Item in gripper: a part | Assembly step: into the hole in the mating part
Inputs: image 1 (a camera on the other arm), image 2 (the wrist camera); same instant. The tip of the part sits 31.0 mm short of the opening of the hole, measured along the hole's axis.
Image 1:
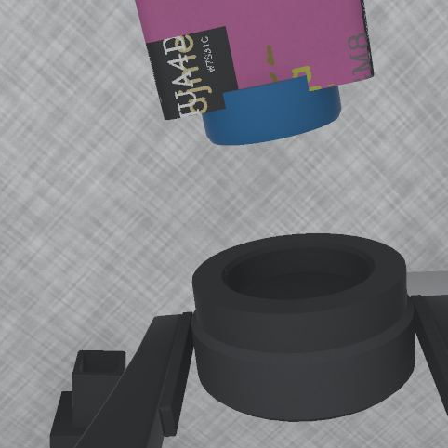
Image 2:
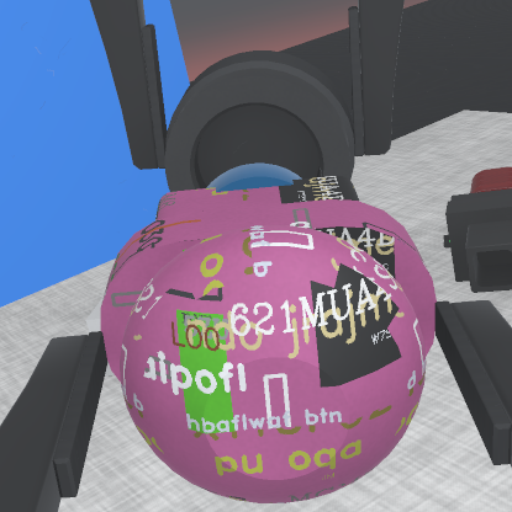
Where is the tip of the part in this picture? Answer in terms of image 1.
(274, 127)
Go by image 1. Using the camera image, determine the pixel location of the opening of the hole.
(297, 268)
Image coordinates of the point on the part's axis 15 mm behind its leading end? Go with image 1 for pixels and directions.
(260, 54)
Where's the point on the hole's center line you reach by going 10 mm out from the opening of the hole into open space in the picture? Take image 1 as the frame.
(293, 225)
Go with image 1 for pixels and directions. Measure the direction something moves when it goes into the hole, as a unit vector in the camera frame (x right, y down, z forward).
[0.10, 0.94, 0.34]
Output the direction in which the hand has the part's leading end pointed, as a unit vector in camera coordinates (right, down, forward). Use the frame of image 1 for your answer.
[0.21, 0.92, 0.34]
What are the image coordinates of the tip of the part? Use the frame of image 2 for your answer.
(257, 222)
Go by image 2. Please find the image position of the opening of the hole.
(256, 167)
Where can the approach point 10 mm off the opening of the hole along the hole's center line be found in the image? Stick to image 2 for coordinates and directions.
(253, 181)
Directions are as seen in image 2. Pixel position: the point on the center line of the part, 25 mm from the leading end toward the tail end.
(262, 269)
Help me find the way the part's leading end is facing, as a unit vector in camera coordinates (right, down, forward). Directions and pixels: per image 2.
[0.02, -0.39, 0.92]
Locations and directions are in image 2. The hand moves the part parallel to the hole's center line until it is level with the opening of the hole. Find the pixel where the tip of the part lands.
(266, 175)
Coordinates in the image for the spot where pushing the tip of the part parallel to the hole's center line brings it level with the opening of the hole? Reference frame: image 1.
(286, 265)
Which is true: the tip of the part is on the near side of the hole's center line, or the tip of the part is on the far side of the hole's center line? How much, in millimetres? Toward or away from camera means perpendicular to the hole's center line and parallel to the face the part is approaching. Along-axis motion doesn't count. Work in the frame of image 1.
2.2 mm to the far side
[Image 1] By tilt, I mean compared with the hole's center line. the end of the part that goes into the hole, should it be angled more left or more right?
left
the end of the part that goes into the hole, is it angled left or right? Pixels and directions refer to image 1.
right
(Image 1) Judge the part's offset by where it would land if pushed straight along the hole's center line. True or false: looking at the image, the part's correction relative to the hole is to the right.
True
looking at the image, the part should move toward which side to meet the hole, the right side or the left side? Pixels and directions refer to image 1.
the right side
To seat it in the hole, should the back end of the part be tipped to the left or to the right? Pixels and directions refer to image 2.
left
